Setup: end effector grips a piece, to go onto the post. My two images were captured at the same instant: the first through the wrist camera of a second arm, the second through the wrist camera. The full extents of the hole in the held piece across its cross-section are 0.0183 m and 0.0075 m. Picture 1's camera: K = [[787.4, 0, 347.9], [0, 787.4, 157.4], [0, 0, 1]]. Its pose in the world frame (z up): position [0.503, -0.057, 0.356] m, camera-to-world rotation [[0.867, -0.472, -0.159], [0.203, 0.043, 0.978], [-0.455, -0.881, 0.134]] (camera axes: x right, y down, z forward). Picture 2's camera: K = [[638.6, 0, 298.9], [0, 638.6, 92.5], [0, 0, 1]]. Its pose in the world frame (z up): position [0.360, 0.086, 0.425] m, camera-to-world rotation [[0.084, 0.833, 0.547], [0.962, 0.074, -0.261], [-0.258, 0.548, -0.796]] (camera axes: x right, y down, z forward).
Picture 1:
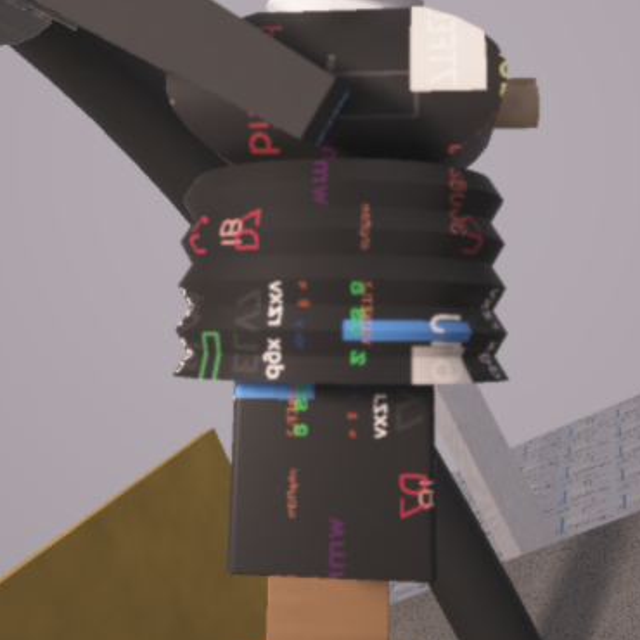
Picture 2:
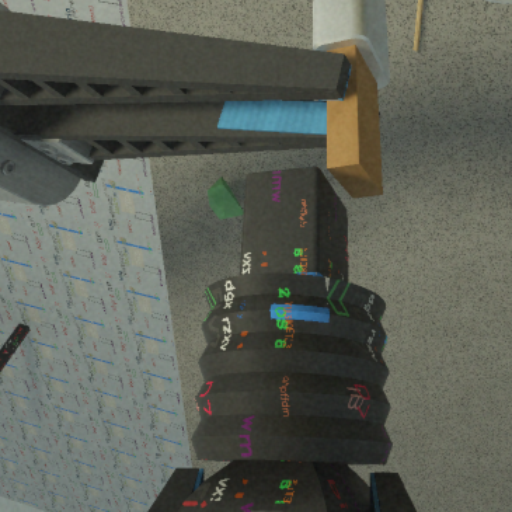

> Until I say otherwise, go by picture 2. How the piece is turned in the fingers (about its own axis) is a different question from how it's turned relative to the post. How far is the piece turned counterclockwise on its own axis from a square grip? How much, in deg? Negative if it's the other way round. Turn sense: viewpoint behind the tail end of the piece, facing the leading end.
16
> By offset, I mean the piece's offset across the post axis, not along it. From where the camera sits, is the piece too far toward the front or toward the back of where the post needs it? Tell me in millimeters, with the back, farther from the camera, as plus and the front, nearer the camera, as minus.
+6.0 mm
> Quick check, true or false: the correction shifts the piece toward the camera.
True
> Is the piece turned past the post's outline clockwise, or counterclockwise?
clockwise
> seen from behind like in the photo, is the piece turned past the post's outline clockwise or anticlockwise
clockwise
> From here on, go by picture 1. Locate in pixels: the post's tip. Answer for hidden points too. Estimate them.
[330, 537]
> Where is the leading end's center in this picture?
[336, 561]
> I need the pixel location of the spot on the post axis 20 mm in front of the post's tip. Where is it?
[332, 402]
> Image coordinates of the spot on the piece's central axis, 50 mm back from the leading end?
[341, 200]
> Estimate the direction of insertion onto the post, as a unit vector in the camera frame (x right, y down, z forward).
[-0.01, 0.97, -0.22]
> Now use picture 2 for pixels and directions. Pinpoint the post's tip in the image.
[356, 182]
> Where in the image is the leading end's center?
[299, 193]
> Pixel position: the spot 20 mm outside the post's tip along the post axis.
[358, 274]
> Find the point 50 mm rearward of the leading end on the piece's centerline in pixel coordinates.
[294, 445]
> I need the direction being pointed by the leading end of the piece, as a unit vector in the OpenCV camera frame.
[0.02, -0.86, 0.51]
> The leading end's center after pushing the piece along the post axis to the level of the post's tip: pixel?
[299, 192]
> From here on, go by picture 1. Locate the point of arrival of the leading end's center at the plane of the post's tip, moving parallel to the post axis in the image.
[336, 562]
